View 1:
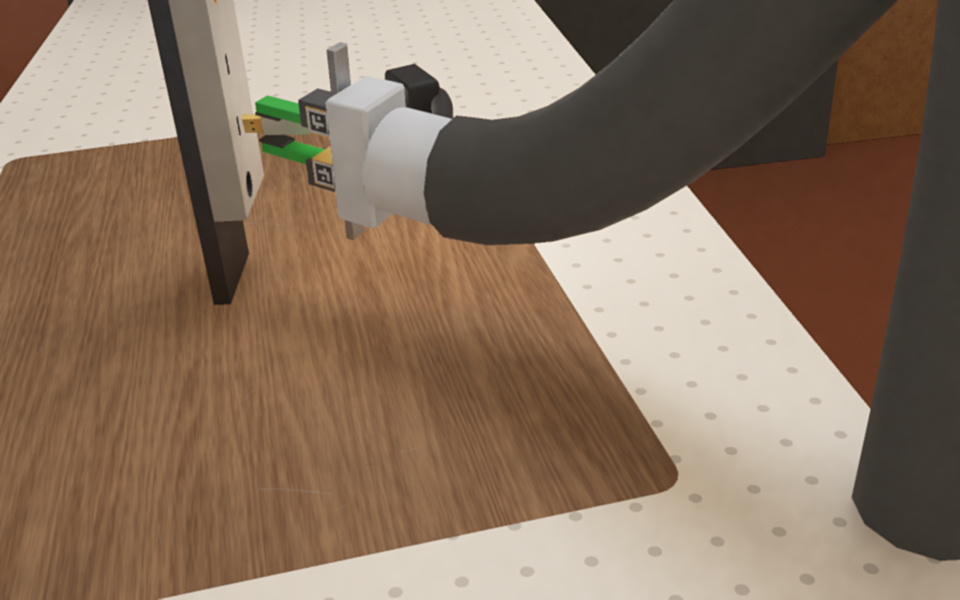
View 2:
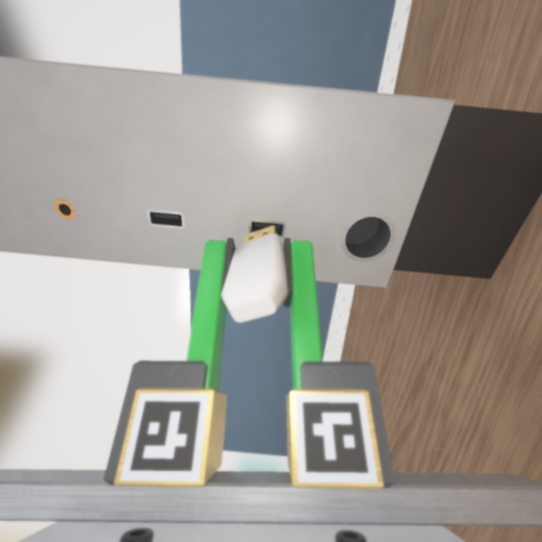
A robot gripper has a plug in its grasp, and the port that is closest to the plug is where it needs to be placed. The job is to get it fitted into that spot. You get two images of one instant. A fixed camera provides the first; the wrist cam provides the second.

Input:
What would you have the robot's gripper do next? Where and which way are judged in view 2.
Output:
Swing the plug's rear end 2° left, pivoting on its tip. Turn it 24° clockwise, as seen from its rear end. Shift the plug 1.8 mm right and 1.7 mm towards the camera. Then guide it straight in.
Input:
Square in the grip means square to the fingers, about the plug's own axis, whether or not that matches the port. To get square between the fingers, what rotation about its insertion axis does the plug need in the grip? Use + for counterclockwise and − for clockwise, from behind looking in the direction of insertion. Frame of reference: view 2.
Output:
-19°
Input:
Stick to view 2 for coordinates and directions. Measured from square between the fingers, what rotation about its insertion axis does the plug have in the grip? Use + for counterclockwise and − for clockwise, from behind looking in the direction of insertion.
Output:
19°
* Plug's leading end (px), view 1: (243, 123)
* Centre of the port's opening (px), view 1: (238, 126)
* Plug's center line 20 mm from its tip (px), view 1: (276, 123)
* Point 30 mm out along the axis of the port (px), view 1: (286, 123)
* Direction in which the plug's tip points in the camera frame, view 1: [-1.00, 0.02, -0.02]
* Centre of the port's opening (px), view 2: (267, 228)
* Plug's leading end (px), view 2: (260, 235)
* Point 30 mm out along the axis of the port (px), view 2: (261, 264)
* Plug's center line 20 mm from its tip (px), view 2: (258, 259)
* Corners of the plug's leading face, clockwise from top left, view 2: (244, 234), (274, 225), (277, 236), (248, 245)
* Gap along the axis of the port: 3.9 mm
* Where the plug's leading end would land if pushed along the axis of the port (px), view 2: (261, 231)
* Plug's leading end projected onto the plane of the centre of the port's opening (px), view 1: (237, 124)
